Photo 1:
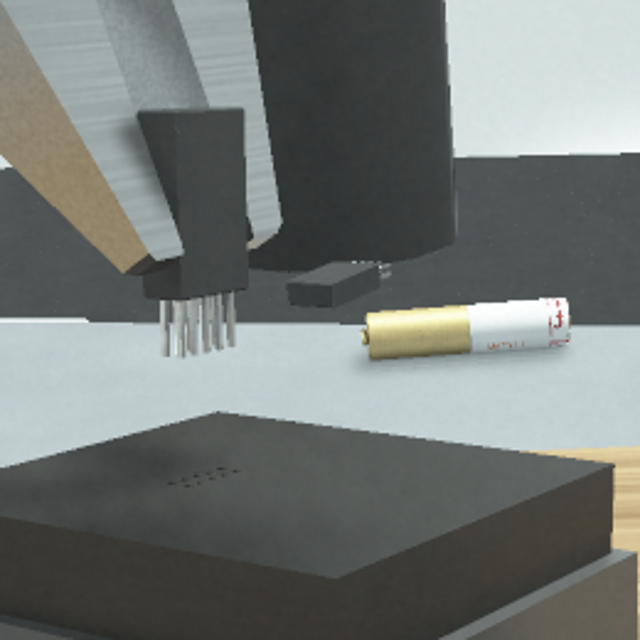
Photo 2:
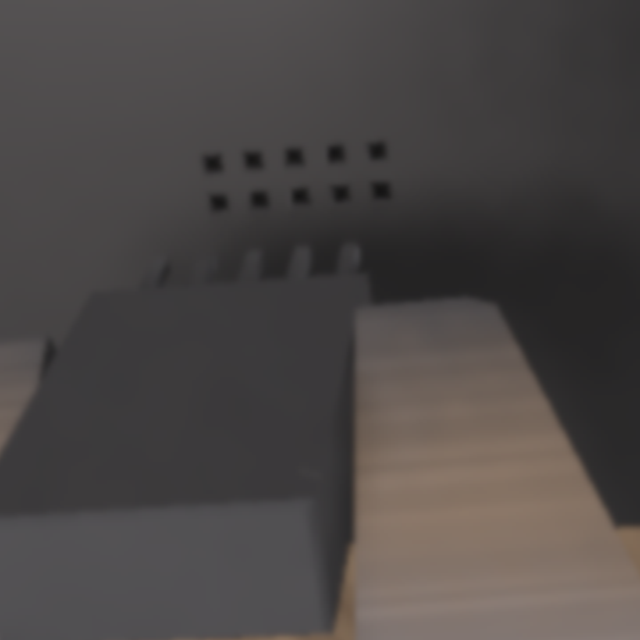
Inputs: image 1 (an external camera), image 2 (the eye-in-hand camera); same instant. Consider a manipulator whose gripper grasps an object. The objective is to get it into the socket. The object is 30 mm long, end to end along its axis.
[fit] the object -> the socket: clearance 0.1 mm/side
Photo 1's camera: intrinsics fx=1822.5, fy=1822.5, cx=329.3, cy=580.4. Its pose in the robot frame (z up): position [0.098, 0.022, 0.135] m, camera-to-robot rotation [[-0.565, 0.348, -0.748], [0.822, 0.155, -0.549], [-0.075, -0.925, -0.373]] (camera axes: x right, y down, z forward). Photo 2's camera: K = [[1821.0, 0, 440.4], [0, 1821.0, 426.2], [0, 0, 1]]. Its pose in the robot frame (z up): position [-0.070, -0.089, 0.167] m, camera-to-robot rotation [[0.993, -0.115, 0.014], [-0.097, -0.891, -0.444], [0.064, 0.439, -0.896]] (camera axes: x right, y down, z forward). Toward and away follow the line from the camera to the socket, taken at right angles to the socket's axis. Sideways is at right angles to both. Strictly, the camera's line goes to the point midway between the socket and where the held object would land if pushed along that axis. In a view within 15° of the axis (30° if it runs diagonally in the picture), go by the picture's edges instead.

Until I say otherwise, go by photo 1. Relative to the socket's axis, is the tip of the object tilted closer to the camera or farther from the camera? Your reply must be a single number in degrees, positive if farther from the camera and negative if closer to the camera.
0
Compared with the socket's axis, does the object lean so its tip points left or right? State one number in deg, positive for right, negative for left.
0
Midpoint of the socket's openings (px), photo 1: (203, 476)
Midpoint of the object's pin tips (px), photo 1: (199, 351)
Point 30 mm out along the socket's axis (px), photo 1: (196, 244)
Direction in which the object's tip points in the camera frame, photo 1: [0.01, 0.96, 0.28]
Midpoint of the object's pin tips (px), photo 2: (259, 279)
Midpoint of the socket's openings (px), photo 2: (296, 178)
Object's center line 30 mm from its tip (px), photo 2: (148, 579)
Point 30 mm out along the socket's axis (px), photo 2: (215, 389)
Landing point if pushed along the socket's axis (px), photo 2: (298, 178)
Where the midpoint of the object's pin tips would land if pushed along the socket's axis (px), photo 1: (202, 477)
